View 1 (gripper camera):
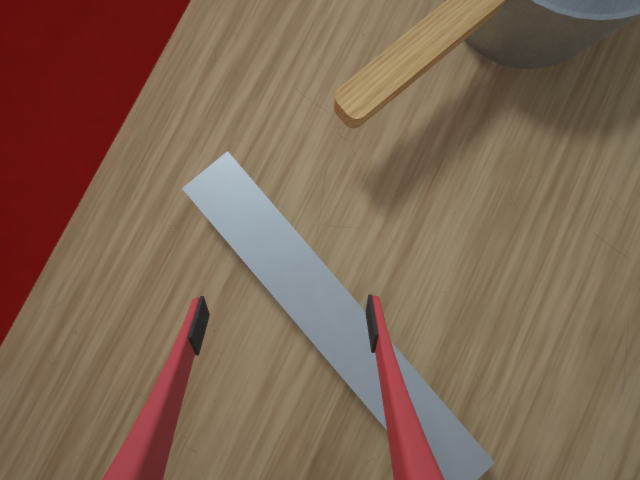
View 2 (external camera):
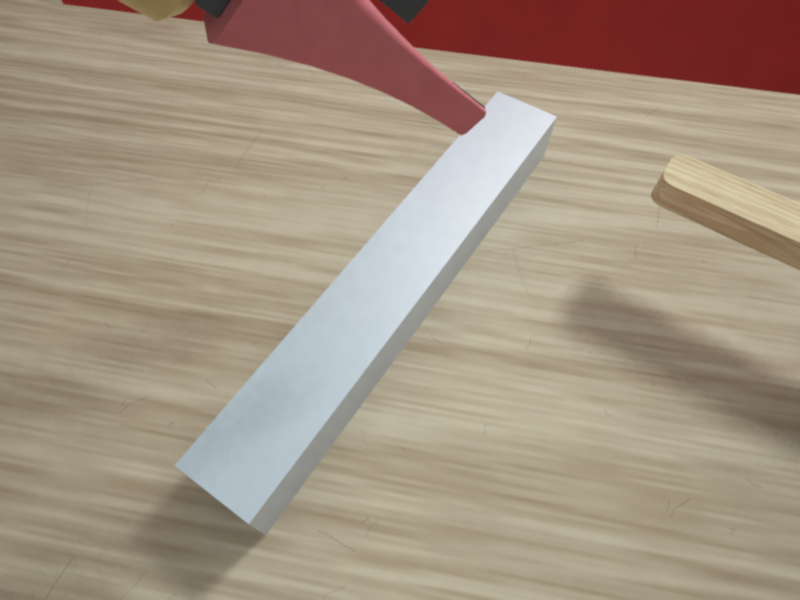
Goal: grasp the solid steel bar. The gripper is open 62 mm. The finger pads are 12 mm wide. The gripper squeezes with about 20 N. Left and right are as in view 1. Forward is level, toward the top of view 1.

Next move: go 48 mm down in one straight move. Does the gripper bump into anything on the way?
No.
